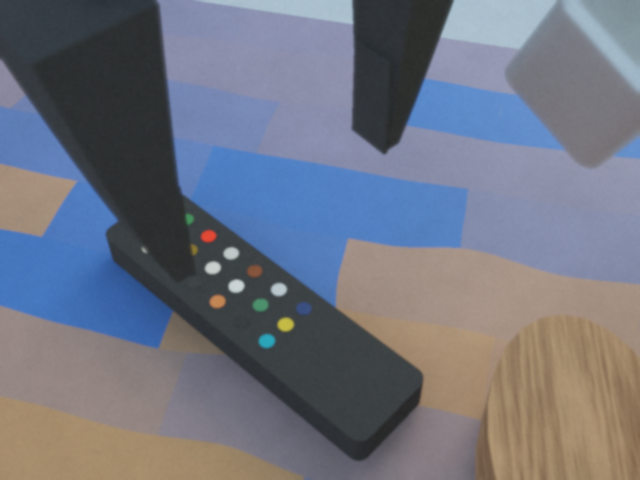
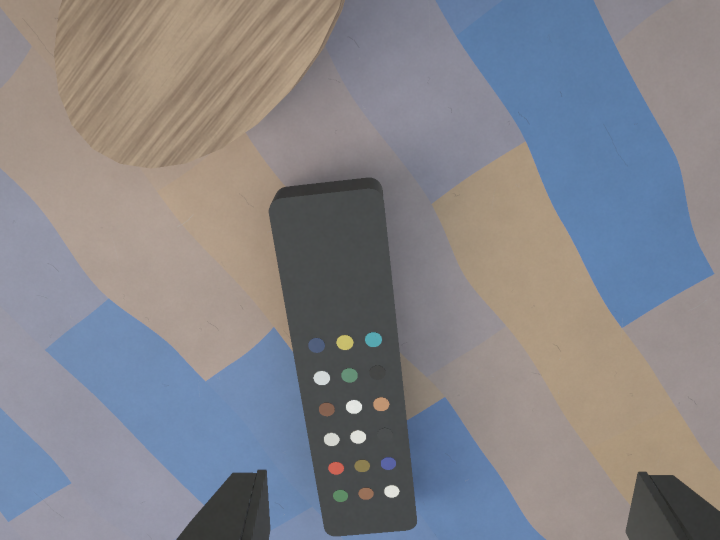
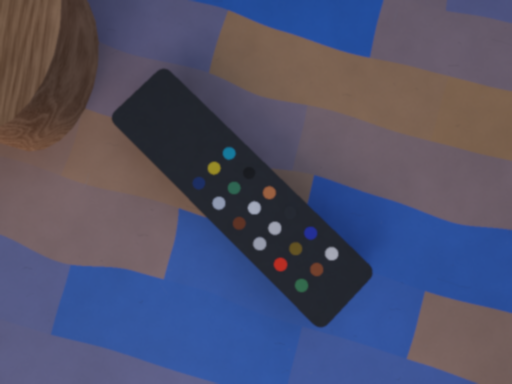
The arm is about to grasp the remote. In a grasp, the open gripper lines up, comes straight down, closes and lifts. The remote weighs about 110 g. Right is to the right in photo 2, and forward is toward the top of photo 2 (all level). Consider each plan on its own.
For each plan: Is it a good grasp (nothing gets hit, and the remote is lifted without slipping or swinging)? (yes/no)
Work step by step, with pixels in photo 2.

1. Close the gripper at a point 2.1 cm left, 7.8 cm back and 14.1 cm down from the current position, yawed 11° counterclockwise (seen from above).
Open fingertips: [277, 428] and [435, 403]
Their height above the table: 0.8 cm
Way in: clear.
The fingers overlap it by 1.0 cm from their tips.
Width at the pads: 4.5 cm
Once gripped, the pads press on it about 5° from head-on.
Weight: about 110 g
Center of mass: [351, 372], 2.5 cm horizontally from the middle of where it's gripped
The pads can hold that.
Answer: yes

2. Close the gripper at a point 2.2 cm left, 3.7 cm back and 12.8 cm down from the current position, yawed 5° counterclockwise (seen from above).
Open fingertips: [263, 357] and [441, 344]
Their height above the table: 2.2 cm
Way in: clear.
Between the pads: nothing. They close 0.4 cm short of it.
Answer: no

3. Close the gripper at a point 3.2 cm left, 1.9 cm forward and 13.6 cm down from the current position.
Open fingertips: [232, 215] and [420, 216]
Their height above the table: 1.4 cm
Way in: clear.
The fingers overlap it by 0.4 cm from their tips.
Width at the pads: 4.5 cm
Once gripped, the pads press on it head-on.
Weight: about 110 g
Center of mass: [351, 372], 7.4 cm horizontally from the middle of where it's gripped
The pads can hold that.
Answer: yes

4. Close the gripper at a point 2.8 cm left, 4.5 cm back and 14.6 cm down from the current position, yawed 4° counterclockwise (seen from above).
Open fingertips: [258, 352] and [423, 342]
Their height above the table: 0.3 cm
Way in: clear.
The fingers overlap it by 1.5 cm from their tips.
Width at the pads: 4.5 cm
Once gripped, the pads press on it head-on.
Weight: about 110 g
Center of mass: [351, 372], 0.9 cm horizontally from the middle of where it's gripped
The pads can hold that.
Answer: yes

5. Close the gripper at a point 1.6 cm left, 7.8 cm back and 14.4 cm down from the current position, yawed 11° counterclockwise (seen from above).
Open fingertips: [288, 425] and [445, 400]
Their height above the table: 0.5 cm
Way in: clear.
The fingers overlap it by 1.3 cm from their tips.
Width at the pads: 4.4 cm
Once gripped, the pads press on it head-on.
Weight: about 110 g
Center of mass: [351, 372], 2.5 cm horizontally from the middle of where it's gripped
The pads can hold that.
Answer: yes
